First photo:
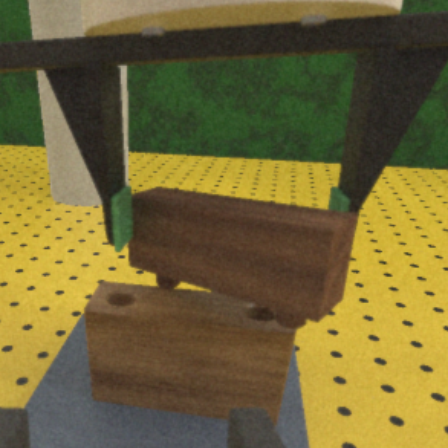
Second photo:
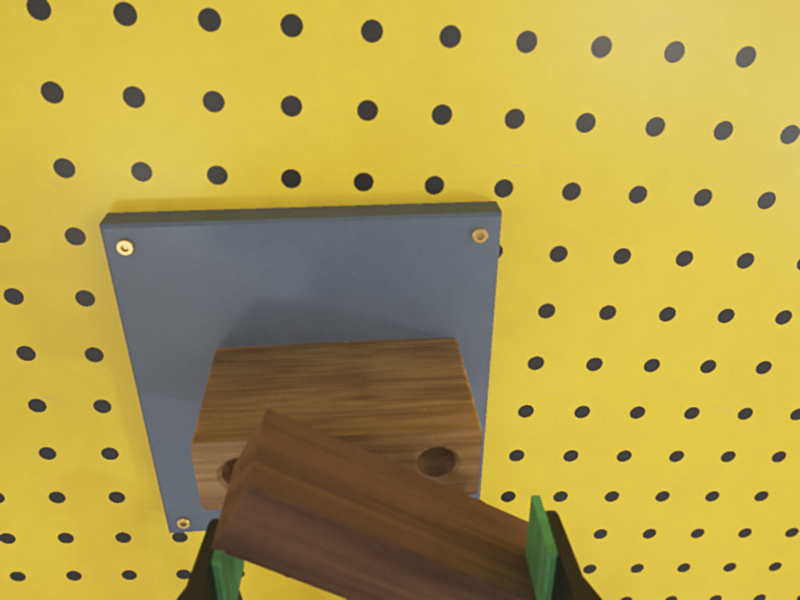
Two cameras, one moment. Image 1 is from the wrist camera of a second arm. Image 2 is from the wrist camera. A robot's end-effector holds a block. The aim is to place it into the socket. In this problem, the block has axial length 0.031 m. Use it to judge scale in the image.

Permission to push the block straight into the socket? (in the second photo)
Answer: No. Tilt the block's rear end 3° right and 4° away from the camera, pivoting on its leading end. Roll it 30° counterclockwise, as seen from its rear end. Shift the block 11 mm left. Then slide it straight in.
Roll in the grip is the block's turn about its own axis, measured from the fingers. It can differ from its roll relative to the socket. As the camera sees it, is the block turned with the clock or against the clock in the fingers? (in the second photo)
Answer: with
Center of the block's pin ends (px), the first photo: [223, 301]
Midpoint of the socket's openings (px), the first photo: [189, 304]
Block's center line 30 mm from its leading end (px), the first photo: [227, 207]
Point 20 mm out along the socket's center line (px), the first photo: [191, 247]
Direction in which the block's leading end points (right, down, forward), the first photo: [0.04, 0.90, 0.44]
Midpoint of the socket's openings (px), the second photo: [340, 470]
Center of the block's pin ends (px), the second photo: [387, 473]
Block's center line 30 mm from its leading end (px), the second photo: [390, 577]
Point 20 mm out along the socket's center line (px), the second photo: [340, 538]
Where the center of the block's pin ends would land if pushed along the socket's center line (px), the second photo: [387, 467]
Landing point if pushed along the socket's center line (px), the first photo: [222, 307]
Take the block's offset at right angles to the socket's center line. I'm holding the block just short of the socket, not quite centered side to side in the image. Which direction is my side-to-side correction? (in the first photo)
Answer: Leftward.
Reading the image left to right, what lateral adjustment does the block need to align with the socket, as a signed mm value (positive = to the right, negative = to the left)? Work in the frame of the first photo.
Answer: -11 mm
